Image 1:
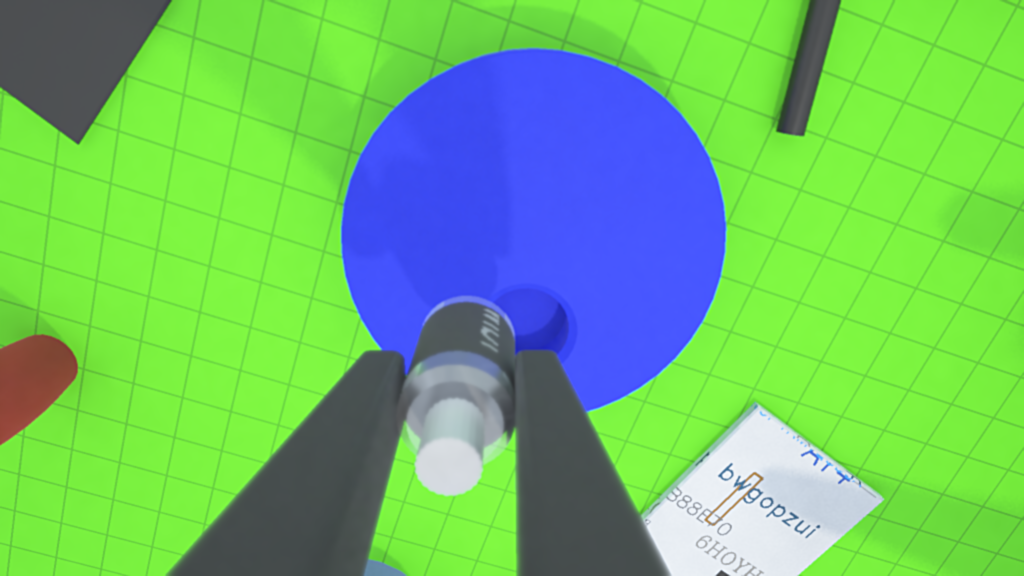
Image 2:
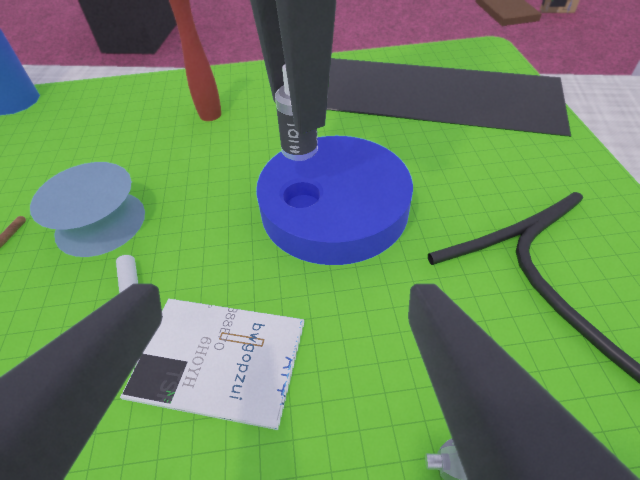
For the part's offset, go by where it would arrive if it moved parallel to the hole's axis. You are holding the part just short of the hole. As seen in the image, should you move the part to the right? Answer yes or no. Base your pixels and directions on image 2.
No
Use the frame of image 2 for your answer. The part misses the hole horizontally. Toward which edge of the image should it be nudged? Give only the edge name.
left
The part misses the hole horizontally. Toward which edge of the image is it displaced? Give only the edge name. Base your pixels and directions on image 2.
right
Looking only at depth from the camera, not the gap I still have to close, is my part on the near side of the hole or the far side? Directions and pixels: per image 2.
It's on the far side.
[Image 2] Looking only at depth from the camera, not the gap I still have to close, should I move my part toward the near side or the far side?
Toward the near side.
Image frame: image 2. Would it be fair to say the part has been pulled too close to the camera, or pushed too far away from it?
pushed
